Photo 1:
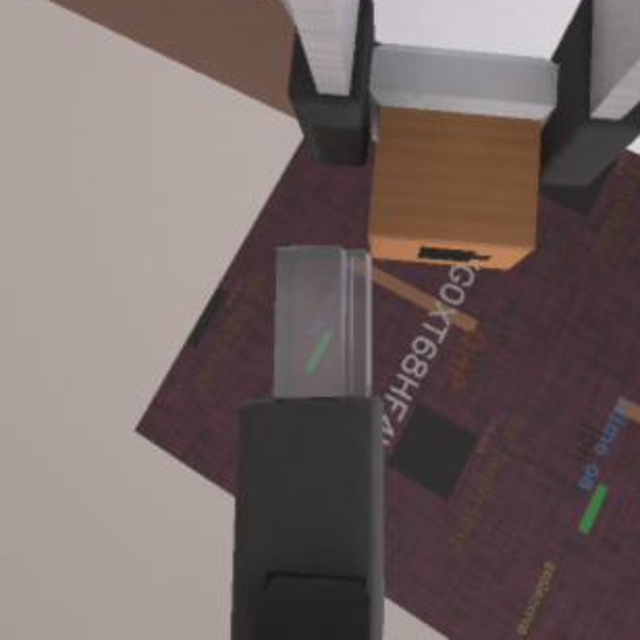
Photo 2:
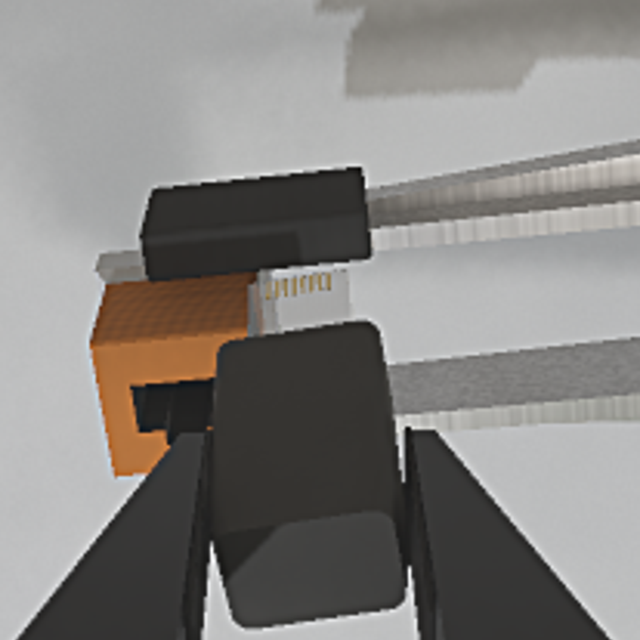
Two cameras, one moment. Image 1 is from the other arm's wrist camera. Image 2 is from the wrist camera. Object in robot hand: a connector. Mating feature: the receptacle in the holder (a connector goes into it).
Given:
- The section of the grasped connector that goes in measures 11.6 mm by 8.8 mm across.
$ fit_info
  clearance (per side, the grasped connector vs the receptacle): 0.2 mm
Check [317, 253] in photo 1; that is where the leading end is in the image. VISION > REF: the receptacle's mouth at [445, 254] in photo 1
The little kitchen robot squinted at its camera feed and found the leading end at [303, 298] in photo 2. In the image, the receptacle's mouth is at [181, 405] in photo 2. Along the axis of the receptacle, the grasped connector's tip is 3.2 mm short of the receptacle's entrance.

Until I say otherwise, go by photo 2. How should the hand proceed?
Swing the connector's back end 6 degrees toward the camera, pivoting on its leading end. Turn it 4 degrees clockwise, as seen from its back end. Shift the connector 13.6 mm left and 17.7 mm away from the camera. Then guide it straight in.
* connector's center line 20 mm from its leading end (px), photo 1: [315, 449]
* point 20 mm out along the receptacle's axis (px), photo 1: [433, 418]
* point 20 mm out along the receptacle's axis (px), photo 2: [166, 503]
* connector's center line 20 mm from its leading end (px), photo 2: [306, 404]
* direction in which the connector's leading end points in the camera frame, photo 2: [-0.02, -0.44, 0.90]
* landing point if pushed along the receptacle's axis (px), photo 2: [303, 286]
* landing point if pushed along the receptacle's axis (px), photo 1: [320, 224]
